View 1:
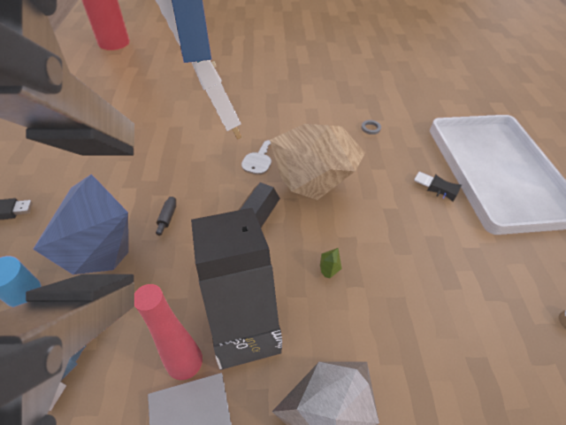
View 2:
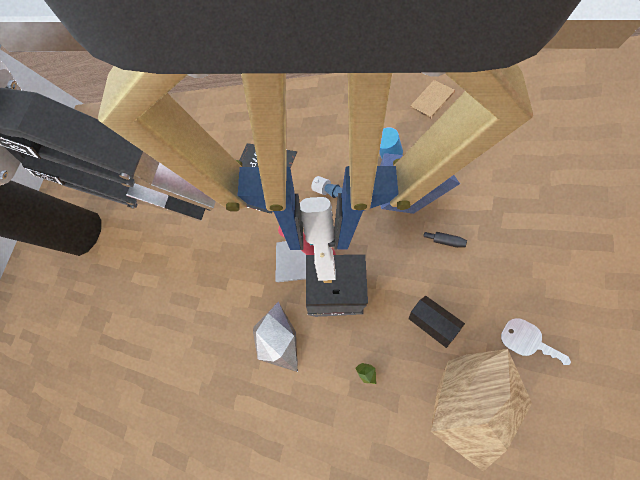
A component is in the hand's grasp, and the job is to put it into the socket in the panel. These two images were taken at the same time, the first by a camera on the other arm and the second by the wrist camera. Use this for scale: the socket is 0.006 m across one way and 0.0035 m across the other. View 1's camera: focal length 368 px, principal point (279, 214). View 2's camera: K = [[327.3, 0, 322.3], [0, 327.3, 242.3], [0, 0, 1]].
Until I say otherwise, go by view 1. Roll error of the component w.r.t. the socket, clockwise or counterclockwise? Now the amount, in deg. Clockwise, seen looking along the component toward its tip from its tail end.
Hard to tell from this view: somewhere between 6° clockwise and 30° counterclockwise. I'd look again from closer, or from another side.
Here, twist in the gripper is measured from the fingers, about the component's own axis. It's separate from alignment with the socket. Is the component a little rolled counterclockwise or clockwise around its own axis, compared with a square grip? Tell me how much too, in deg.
Unclear from this view: somewhere between 30° clockwise and 6° counterclockwise. A closer look or another angle would help.
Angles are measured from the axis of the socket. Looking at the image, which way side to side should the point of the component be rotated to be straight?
Left
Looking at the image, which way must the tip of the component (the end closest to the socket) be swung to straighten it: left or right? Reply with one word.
left
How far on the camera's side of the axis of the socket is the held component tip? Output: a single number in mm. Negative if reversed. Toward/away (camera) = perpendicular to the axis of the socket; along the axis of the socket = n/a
7.8
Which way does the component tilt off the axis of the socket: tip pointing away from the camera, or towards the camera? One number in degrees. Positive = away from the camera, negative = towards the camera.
8
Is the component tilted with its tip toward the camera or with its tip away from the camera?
It's tilted 8° with its tip away from the camera.
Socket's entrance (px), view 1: (244, 229)
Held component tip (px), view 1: (238, 136)
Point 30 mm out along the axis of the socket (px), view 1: (237, 183)
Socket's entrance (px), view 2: (336, 291)
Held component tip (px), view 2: (327, 281)
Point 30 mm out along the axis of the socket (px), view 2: (338, 284)
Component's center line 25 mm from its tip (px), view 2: (324, 259)
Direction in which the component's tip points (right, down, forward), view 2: [0.10, 0.59, 0.80]
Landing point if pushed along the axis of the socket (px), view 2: (326, 295)
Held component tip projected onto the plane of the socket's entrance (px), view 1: (252, 235)
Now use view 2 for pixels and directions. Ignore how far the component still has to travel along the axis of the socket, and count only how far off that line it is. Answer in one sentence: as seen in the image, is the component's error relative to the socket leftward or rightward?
Its error is leftward.
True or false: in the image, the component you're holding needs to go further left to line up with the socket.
False
